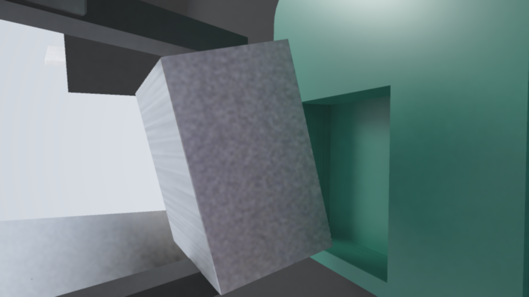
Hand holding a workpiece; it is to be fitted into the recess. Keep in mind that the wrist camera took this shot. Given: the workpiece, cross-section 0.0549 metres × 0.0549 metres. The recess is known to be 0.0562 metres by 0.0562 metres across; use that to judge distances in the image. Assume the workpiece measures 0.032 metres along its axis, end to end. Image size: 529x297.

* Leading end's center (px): (266, 146)
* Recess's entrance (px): (332, 175)
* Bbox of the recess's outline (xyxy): [294, 85, 390, 283]
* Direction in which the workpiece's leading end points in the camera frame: [0.88, -0.24, 0.41]
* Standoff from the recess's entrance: 26 mm
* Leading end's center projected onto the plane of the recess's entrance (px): (333, 146)
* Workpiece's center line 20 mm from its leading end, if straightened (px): (206, 146)

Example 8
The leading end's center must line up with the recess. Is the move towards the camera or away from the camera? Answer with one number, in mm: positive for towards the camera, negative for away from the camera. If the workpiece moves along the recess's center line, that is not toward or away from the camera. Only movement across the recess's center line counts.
-1

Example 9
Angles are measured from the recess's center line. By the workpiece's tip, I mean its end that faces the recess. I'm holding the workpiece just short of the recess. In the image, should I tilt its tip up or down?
Down

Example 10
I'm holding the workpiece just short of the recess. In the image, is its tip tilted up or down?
Up

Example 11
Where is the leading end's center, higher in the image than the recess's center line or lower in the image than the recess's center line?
Higher

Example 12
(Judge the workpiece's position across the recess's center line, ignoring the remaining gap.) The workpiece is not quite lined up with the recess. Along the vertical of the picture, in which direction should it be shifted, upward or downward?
Downward

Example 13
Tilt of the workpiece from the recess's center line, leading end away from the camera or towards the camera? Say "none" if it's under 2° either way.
none
